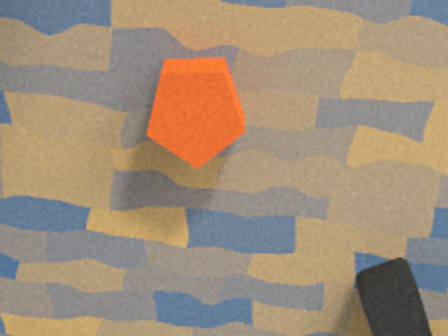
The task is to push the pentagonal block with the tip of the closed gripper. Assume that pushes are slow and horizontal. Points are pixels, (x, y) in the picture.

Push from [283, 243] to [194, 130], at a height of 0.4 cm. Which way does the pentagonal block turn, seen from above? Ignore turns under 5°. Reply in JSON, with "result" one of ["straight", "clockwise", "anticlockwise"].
{"result": "clockwise"}
